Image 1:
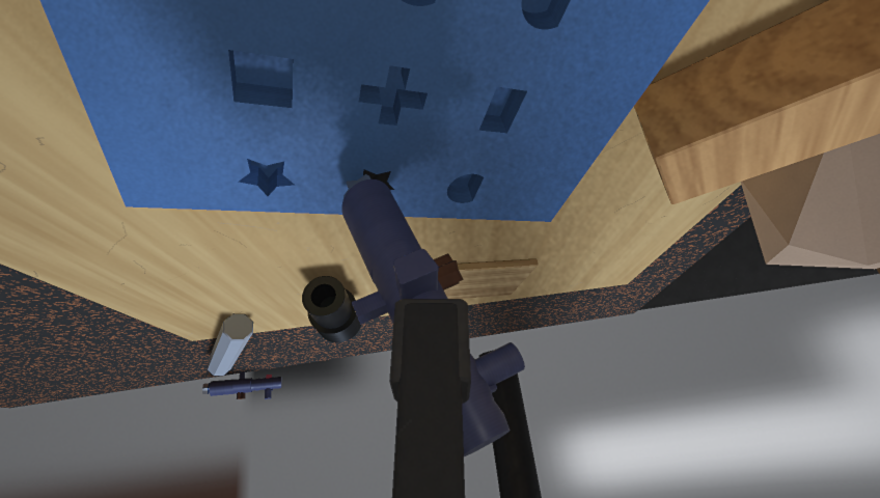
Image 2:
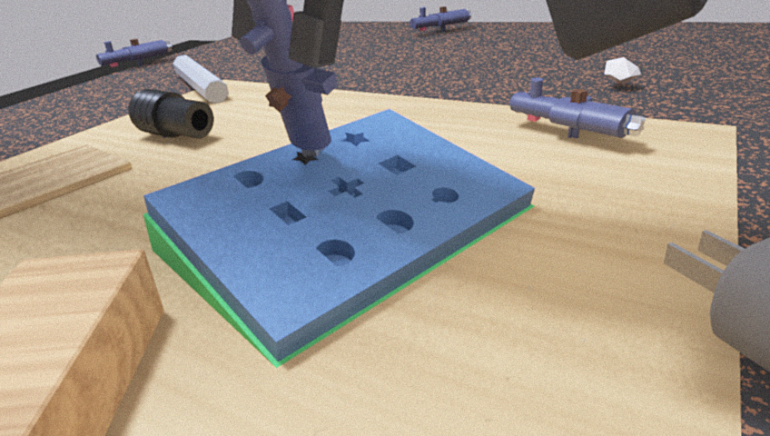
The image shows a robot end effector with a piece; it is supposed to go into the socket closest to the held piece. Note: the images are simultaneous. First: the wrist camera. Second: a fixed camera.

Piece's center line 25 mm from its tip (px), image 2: [297, 97]
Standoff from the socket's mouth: 1.3 mm

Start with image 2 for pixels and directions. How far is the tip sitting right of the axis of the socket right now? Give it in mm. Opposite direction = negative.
3.3
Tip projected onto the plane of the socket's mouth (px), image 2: [313, 154]
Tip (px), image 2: [313, 151]
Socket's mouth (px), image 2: [305, 157]
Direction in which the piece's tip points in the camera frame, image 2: [0.14, 0.67, 0.73]
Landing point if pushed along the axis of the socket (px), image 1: [357, 182]
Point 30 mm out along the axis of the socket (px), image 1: [389, 287]
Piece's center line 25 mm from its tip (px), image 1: [399, 268]
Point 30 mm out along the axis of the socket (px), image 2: [303, 82]
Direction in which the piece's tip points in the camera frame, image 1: [-0.44, -0.77, 0.46]
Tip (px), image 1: [358, 186]

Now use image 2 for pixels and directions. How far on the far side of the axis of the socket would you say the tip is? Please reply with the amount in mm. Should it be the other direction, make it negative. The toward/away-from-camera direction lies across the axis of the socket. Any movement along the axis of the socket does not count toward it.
2.5

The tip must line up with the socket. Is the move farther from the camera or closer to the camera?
Closer

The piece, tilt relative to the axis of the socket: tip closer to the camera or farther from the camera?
Farther

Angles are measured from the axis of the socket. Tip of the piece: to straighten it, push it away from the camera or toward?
Toward
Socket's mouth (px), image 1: [374, 183]

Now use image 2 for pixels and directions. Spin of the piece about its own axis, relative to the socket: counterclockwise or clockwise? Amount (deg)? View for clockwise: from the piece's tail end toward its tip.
16° counterclockwise

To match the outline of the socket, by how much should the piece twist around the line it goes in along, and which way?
Clockwise, 16°.

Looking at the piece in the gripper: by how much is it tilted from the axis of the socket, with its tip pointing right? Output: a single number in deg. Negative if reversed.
13

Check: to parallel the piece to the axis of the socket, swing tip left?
Yes

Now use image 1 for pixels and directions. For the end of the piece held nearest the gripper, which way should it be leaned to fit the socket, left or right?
left

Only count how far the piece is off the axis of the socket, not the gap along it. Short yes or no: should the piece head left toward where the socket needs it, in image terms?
No

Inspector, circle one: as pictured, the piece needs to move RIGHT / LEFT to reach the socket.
Right
